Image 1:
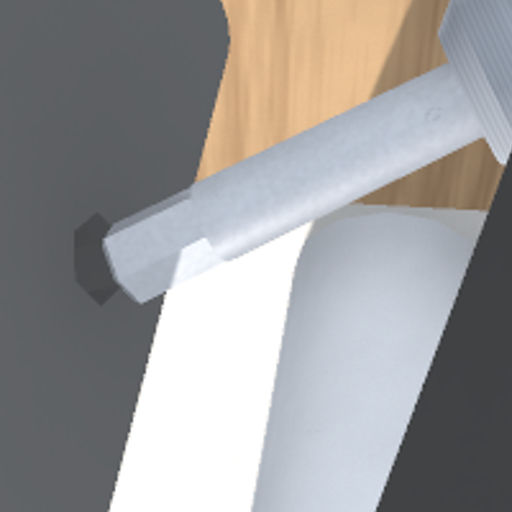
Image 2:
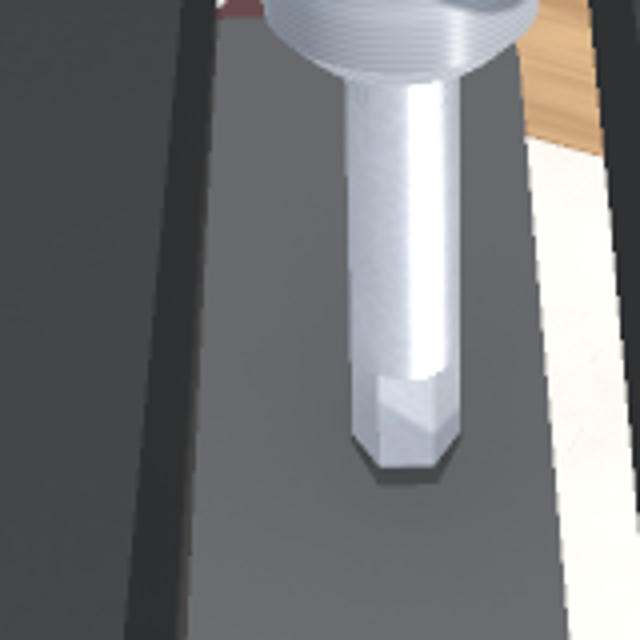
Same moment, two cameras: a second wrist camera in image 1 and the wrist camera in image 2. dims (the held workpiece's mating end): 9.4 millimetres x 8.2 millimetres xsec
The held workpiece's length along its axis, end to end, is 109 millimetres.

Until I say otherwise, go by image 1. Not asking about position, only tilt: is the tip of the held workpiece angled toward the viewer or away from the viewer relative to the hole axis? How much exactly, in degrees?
13° toward
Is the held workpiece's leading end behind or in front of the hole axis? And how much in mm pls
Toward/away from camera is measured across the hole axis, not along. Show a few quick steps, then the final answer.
Image 1: tip at x=121, y=266, hole at x=99, y=258
Image 2: tip at x=406, y=437, hole at x=406, y=437
Let g be the gap along the axis, d the offset away from image 1's camera, and s the offset downward in image 1
s ≈ 1.3 mm
In image 1 it looks 2.0 mm out along the axis: 0.86 g + 0.52 d = 2.0
In image 2 it looks 0.0 mm across the axis (right is positive): 0.75 d + 0.66 s = 0.0
Solving: g = 3.0 mm, d = -1.1 mm
Answer: 1.1 mm in front
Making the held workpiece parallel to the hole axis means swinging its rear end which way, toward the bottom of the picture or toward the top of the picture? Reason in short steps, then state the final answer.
Tip at x=121, y=266
30 mm back along its center line: x=383, y=139
If it were straight, that would be at x=389, y=207
The difference has a component of 68.8 px toward the top of the picture
At about 9.2 px/mm, that's 68.8 / 9.2 = 7.5 mm
Its rear end leans asin(7.5 / 30) = 14° that way, so its tip points toward the bottom of the picture
Answer: down
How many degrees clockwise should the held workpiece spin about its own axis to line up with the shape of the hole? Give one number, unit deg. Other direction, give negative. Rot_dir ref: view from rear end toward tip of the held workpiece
0
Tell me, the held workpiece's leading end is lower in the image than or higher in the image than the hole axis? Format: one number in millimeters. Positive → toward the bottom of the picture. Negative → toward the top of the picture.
1.3
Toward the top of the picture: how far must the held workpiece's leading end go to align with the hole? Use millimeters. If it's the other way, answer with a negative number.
1.3
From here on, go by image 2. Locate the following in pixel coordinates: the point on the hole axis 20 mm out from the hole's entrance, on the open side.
x=405, y=307
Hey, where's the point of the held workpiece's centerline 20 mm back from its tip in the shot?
x=403, y=243
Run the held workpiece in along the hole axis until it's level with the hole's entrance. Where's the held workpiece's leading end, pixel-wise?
x=406, y=456
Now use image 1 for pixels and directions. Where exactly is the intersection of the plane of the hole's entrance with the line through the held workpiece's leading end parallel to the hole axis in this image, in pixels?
x=94, y=272
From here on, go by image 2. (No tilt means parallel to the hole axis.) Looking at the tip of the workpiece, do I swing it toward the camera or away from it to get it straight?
Away
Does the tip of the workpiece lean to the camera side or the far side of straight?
It leans to the camera side, by 19°.
